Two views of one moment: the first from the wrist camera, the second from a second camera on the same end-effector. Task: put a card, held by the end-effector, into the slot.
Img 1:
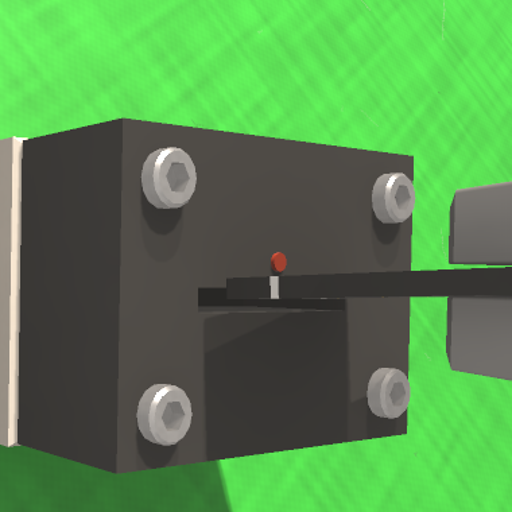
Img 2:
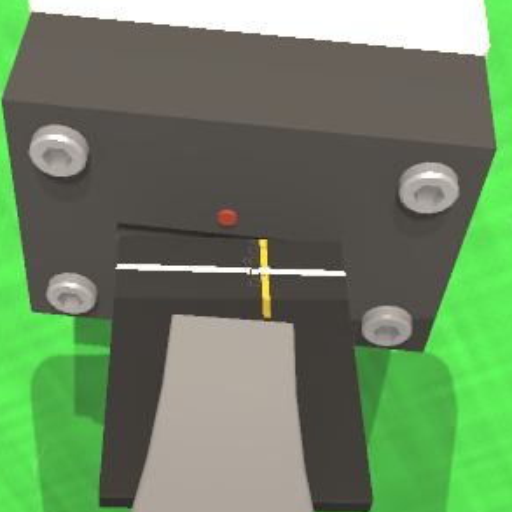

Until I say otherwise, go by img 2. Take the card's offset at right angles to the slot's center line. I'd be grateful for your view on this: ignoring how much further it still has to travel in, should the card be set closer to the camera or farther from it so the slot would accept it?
farther
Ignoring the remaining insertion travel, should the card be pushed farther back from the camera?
Yes.
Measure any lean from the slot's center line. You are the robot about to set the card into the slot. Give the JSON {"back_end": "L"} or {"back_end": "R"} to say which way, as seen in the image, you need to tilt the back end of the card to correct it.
{"back_end": "L"}
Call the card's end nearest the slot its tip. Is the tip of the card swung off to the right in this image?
No.
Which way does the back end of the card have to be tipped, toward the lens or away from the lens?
Away from the lens
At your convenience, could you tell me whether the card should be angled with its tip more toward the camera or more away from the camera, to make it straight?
Toward
